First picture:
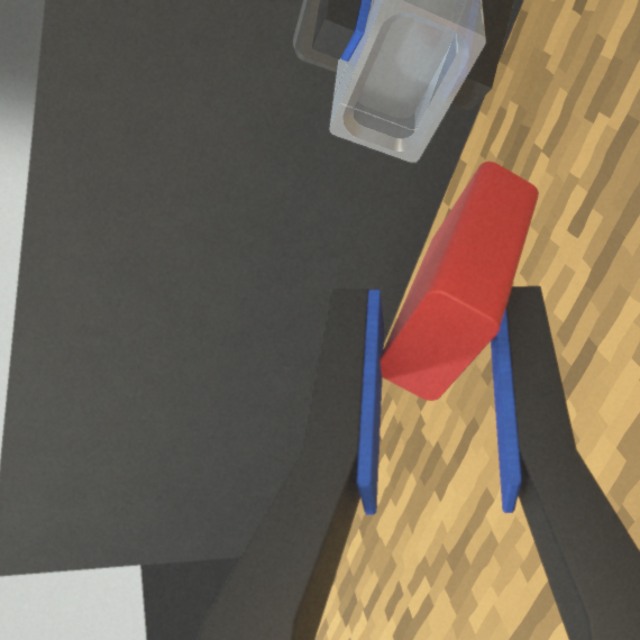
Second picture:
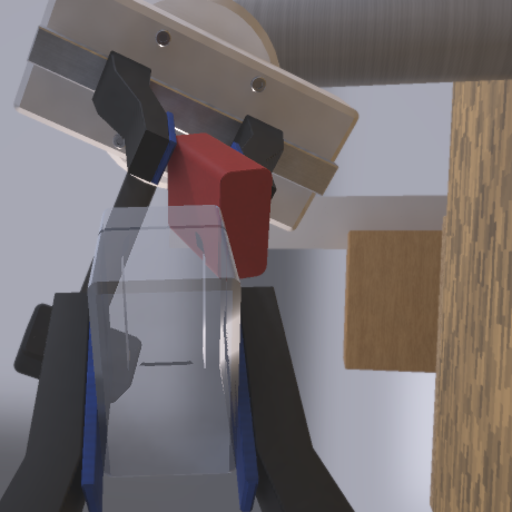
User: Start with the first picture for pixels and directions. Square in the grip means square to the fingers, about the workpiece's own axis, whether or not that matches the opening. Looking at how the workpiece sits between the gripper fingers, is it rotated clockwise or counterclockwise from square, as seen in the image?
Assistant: Clockwise

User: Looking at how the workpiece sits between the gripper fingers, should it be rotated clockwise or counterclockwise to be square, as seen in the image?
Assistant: Counterclockwise

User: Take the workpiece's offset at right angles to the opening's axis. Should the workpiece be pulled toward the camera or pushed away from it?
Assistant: pulled

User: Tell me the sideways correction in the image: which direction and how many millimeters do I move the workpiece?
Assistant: Left, 14.3 mm

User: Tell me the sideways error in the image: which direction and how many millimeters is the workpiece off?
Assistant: Right, 14.3 mm

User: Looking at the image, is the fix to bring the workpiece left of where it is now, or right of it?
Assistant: The fix is to bring it left.

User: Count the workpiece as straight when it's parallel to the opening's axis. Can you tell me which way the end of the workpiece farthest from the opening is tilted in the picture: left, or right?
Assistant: Left

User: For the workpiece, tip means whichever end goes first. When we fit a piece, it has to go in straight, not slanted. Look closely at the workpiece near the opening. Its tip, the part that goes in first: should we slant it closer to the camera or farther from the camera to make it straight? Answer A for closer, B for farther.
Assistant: A

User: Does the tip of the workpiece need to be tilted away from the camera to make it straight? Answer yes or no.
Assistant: no
